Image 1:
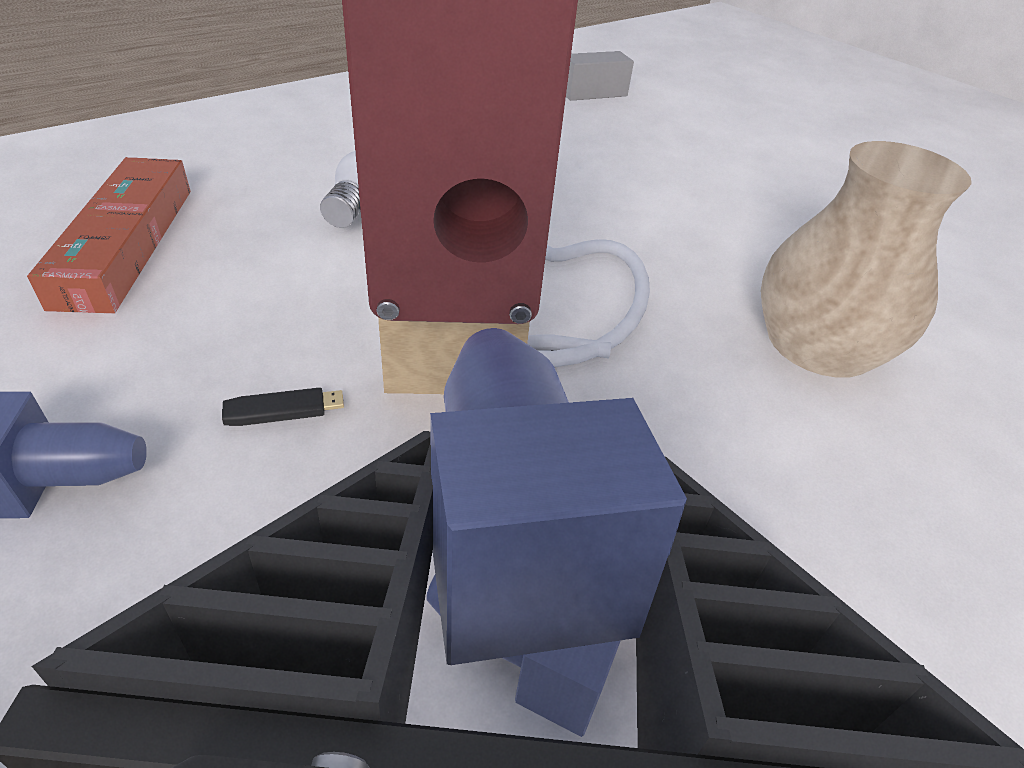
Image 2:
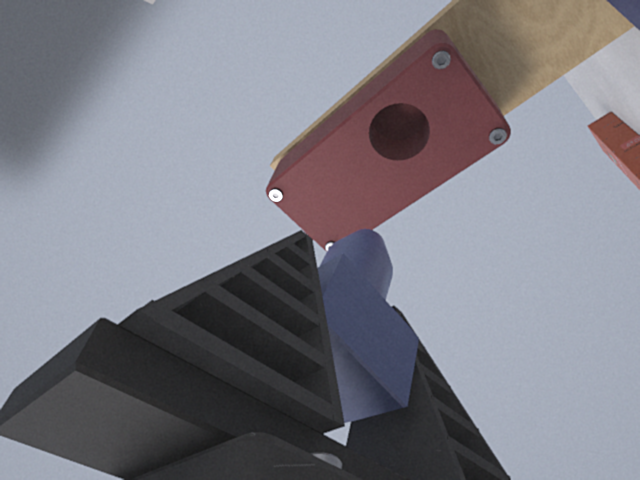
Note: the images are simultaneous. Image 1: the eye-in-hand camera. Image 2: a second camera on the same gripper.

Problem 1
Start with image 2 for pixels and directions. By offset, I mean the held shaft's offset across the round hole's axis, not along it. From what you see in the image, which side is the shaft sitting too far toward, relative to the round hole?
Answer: The left
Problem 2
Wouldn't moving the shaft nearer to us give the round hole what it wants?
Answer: Yes
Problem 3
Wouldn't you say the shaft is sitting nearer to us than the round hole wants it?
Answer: No
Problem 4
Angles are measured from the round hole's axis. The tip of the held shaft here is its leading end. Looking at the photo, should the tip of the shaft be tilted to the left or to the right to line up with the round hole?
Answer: To the left.
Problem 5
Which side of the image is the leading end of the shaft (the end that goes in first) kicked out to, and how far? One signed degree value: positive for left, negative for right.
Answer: -10°
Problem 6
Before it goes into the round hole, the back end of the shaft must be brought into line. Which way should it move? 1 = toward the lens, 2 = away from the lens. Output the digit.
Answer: 2
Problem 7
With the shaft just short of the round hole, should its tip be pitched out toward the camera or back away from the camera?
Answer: Out toward the camera
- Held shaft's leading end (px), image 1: (490, 352)
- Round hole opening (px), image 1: (480, 222)
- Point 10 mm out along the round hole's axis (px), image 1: (481, 243)
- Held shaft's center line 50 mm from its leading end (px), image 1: (559, 590)
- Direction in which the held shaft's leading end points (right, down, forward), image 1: [-0.19, -0.60, 0.77]
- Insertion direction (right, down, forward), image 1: [-0.05, -0.69, 0.72]
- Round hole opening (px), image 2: (399, 133)
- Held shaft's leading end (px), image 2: (367, 243)
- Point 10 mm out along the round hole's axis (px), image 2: (399, 143)
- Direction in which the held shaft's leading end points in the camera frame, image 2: [0.30, -0.53, 0.79]
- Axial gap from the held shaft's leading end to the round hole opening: 65 mm
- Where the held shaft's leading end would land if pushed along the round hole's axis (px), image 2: (375, 150)
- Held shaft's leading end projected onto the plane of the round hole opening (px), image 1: (483, 178)
